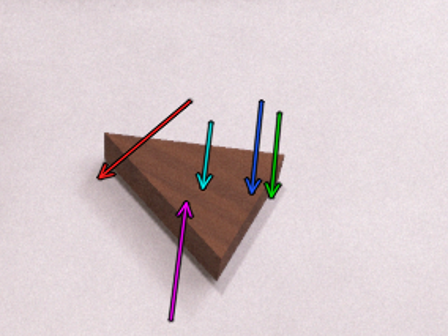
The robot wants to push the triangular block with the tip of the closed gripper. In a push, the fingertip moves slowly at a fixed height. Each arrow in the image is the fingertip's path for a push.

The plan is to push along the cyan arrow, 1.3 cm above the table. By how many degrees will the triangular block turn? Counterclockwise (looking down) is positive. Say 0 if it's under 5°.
0
